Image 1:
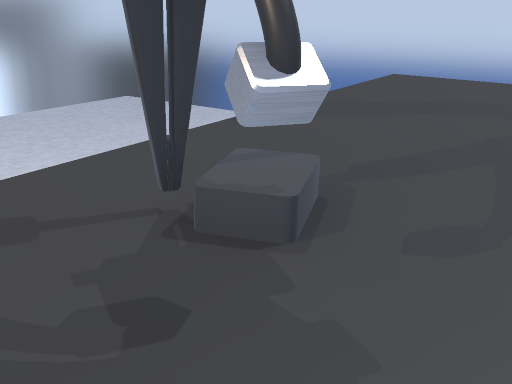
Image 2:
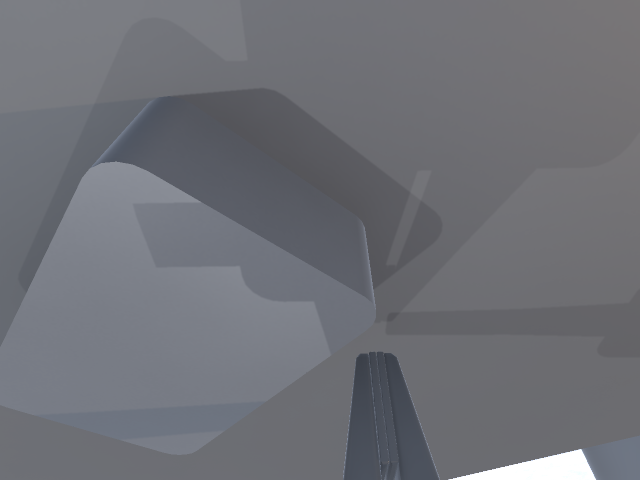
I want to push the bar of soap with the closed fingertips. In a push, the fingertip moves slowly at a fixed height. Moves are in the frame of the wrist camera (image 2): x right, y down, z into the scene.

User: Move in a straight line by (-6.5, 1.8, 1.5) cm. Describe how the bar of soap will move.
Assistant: It slides, and turns clockwise by about 15° (seen from above).

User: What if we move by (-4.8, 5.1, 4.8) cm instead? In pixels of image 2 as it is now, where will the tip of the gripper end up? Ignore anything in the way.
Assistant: (240, 451)
